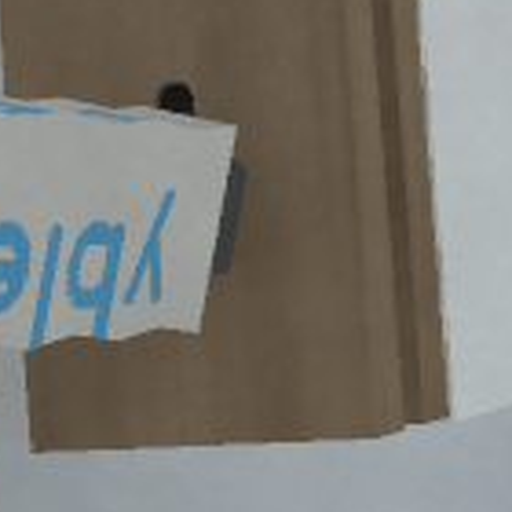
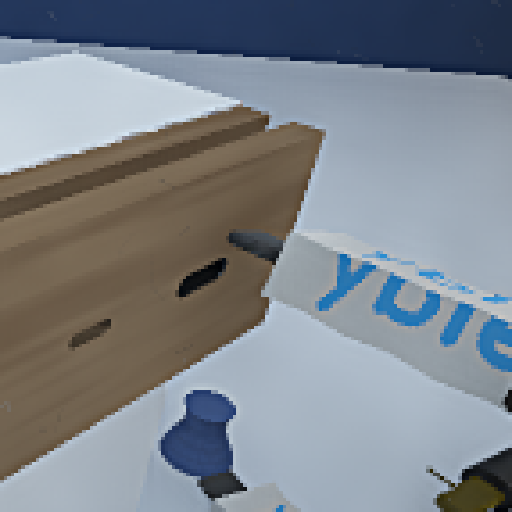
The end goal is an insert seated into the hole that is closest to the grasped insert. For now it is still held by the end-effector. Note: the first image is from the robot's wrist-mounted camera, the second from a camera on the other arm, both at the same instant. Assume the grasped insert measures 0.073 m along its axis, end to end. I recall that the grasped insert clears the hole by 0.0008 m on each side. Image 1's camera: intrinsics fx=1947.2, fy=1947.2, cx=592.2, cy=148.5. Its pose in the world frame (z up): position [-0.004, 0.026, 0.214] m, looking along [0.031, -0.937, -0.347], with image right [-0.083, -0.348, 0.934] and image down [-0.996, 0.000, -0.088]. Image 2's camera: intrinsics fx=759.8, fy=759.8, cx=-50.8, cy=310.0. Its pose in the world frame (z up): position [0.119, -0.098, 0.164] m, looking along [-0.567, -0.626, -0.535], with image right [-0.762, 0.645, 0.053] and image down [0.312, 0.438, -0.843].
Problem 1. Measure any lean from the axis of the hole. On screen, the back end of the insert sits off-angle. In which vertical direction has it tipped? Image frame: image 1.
Up
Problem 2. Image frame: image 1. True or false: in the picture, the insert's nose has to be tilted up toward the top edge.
True
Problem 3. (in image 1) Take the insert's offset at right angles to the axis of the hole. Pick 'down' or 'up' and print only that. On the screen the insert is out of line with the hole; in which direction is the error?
down
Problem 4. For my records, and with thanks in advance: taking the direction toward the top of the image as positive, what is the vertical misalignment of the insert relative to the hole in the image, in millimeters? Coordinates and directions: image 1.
-7.4 mm
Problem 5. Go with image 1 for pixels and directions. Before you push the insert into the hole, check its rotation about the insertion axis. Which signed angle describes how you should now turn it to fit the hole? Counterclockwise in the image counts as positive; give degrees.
+16°
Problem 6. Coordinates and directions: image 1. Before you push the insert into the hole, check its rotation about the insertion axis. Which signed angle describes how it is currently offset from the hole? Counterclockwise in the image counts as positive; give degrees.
-16°
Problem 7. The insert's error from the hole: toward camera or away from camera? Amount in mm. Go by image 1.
Toward camera, 7.1 mm.
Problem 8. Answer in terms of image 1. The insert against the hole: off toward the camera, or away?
toward the camera
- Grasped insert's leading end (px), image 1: x=229, y=218
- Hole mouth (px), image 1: x=178, y=150
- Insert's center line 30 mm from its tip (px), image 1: x=57, y=217
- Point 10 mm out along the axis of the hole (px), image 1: x=125, y=150
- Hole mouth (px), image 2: x=202, y=277
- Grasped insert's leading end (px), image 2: x=245, y=236
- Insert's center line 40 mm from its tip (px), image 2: x=485, y=342
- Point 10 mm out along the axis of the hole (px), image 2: x=252, y=301
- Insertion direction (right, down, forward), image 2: [-0.65, -0.44, 0.63]
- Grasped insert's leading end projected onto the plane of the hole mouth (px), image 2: x=236, y=232
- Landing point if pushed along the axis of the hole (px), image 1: x=238, y=217
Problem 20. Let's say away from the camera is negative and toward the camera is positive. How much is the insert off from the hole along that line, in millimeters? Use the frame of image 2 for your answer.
-3.8 mm
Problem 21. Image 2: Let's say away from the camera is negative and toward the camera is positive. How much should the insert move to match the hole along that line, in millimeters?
+3.8 mm
